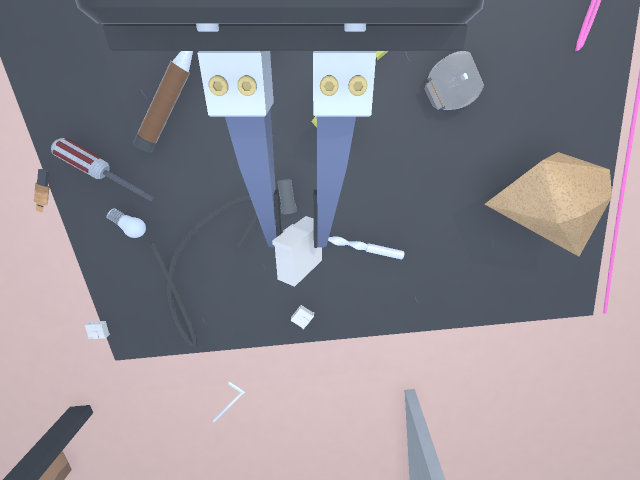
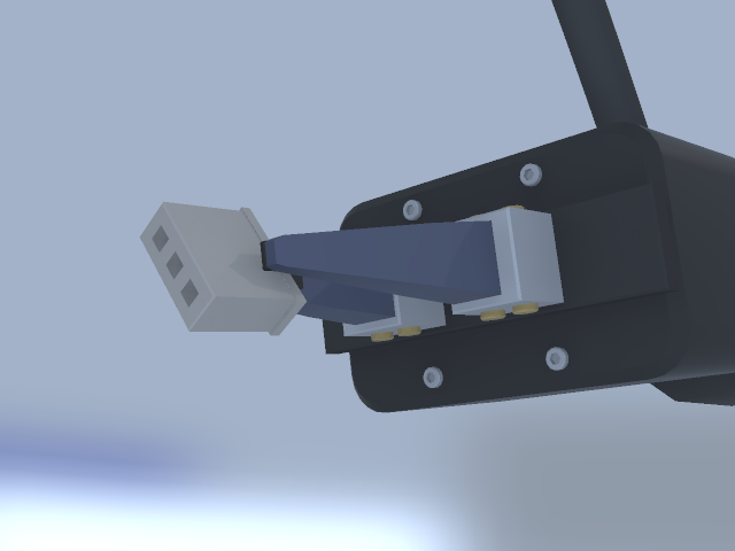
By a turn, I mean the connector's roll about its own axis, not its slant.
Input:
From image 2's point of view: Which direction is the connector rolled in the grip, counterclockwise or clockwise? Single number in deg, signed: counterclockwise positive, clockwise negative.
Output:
32
